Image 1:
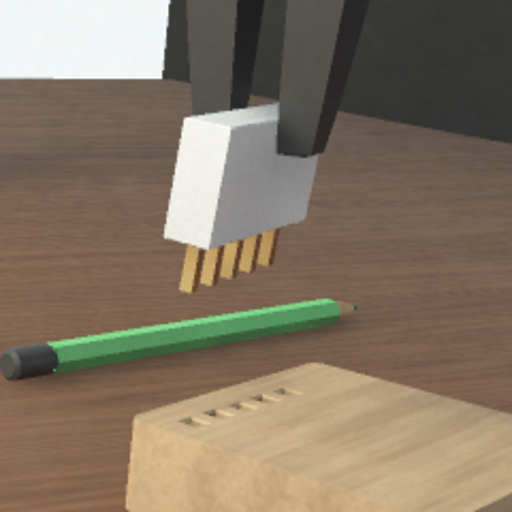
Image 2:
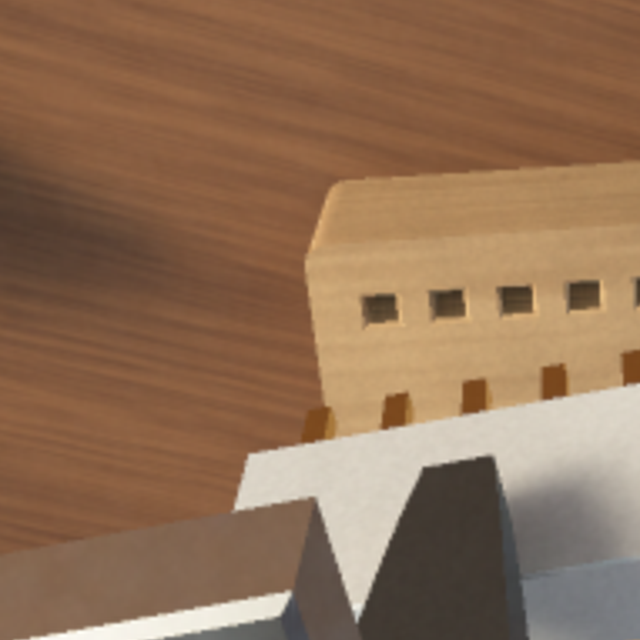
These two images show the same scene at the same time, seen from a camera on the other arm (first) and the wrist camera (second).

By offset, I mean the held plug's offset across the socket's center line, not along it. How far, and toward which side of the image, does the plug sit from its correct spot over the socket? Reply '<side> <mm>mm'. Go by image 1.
left 5.5mm
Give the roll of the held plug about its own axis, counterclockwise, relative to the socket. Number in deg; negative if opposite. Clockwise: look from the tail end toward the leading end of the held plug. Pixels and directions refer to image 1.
+8
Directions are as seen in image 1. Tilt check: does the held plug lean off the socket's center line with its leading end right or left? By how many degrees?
4 degrees left
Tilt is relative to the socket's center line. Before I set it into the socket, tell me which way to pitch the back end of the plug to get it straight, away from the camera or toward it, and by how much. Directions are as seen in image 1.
Away from the camera by 3°
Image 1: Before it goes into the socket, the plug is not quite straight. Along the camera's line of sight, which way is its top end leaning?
Toward the camera
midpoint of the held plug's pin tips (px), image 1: (228, 276)
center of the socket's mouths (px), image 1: (242, 406)
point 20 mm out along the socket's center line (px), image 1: (254, 306)
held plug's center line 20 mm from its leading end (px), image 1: (248, 173)
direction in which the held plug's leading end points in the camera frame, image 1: [-0.11, 0.94, 0.33]
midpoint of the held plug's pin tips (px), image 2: (477, 389)
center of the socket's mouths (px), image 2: (517, 302)
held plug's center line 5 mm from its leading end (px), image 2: (475, 421)
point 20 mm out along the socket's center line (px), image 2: (513, 396)
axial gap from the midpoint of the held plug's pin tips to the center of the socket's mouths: 2.53 cm
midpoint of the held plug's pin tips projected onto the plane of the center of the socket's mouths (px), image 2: (486, 269)
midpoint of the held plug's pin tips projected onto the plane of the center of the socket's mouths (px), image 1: (213, 403)
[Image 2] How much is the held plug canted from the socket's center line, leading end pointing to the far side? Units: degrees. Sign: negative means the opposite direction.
-5
